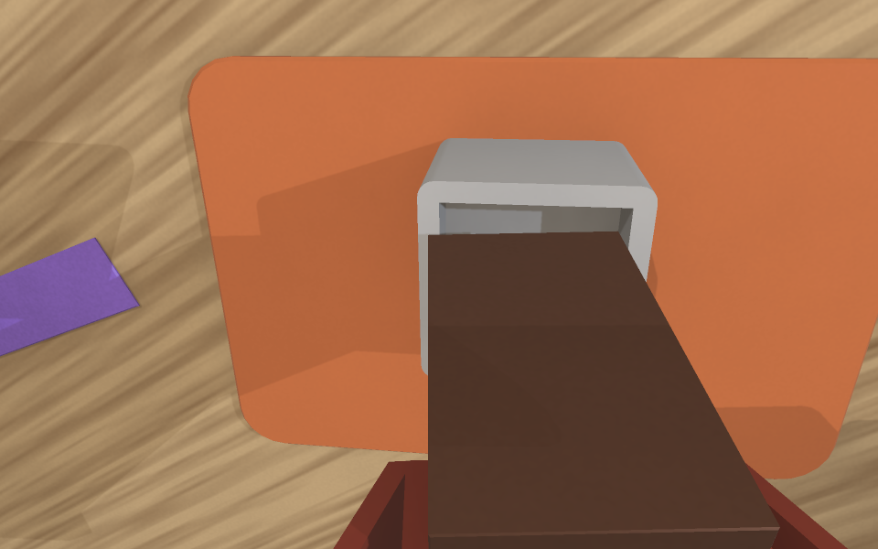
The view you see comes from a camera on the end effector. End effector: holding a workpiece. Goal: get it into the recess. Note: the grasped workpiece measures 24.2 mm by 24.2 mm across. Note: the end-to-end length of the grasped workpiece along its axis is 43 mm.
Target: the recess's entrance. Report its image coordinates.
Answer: [529, 291]
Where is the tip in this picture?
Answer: [518, 309]
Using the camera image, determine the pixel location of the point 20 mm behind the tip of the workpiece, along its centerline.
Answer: [540, 416]
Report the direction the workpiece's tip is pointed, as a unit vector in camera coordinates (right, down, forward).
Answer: [-0.01, -0.53, 0.85]
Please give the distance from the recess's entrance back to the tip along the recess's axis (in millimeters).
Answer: 5.9
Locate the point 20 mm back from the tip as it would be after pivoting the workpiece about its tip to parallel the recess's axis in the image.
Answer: [518, 398]
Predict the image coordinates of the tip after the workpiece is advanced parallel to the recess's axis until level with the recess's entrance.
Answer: [517, 290]
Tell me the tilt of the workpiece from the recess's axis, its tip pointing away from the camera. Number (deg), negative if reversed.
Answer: -7
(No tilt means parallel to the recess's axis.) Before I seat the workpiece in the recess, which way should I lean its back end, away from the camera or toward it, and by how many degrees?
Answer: Toward the camera, by 7 degrees.
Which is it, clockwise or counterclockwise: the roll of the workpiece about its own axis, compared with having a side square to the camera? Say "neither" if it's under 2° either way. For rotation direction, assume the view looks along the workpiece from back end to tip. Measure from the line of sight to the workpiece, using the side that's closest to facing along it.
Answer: Clockwise
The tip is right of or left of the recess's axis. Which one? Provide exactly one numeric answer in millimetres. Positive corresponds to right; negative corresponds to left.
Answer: -1.7
